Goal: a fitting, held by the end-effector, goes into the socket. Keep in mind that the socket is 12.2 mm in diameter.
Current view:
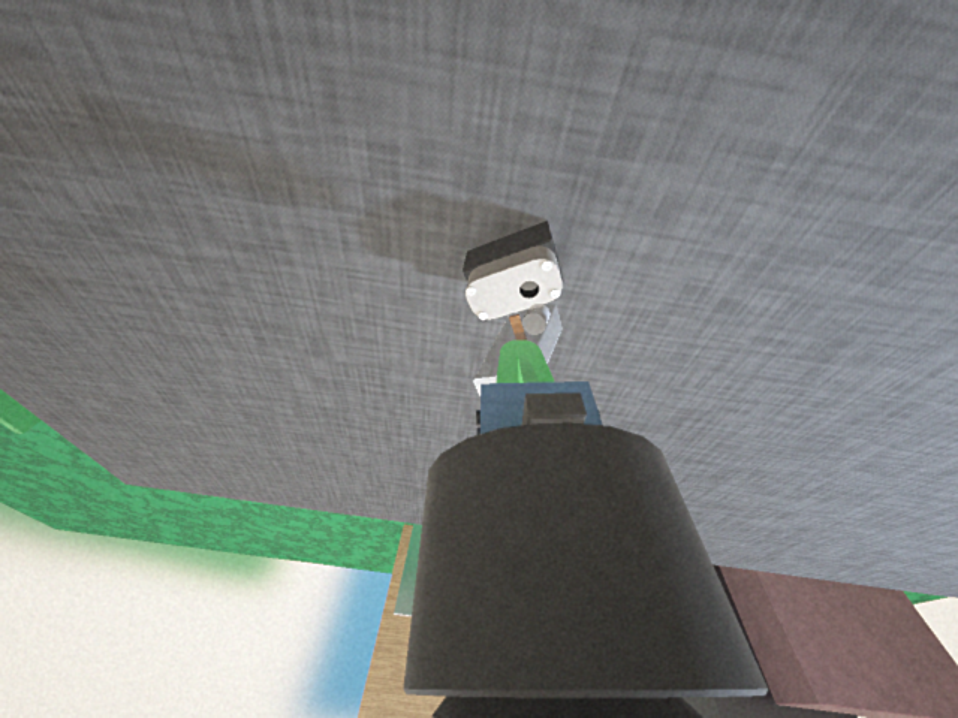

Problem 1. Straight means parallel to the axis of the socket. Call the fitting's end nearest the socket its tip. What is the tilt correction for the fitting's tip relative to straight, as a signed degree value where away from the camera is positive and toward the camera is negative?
-11°
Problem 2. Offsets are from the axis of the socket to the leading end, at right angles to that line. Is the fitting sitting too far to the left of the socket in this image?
No
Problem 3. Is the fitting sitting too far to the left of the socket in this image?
No
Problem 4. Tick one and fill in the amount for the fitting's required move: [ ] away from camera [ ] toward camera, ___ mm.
Away from camera, 2.0 mm
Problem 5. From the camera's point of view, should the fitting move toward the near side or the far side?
Toward the far side.
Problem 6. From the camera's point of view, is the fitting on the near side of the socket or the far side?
The near side.
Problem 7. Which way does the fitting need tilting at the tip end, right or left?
Left
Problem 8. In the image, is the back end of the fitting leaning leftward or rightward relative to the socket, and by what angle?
Leftward, 13°
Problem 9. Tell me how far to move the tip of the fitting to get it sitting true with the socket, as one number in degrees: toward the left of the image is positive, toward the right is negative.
13°
